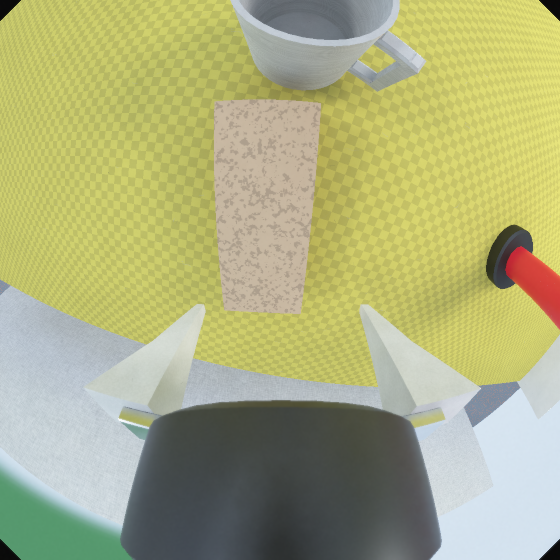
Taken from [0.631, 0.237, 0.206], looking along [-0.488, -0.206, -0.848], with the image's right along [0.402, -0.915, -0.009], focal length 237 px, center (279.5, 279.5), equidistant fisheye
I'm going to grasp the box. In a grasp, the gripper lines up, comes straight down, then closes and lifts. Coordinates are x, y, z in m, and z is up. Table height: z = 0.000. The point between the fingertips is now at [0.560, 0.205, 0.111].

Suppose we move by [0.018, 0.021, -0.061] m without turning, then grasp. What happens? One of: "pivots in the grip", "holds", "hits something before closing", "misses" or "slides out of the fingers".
misses
